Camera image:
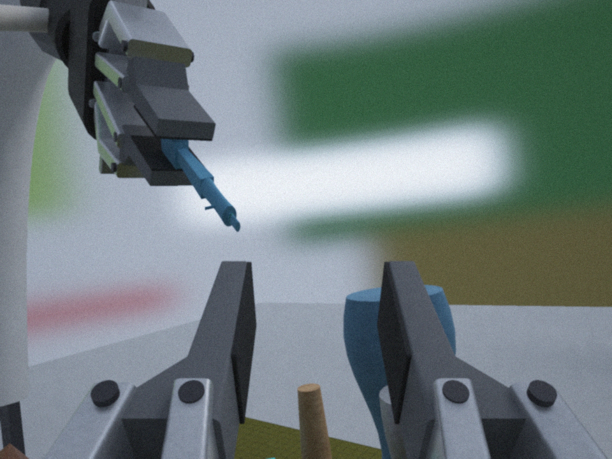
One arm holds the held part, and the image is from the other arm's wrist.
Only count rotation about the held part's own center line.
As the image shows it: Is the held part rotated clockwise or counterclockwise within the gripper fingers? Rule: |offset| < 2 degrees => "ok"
counterclockwise
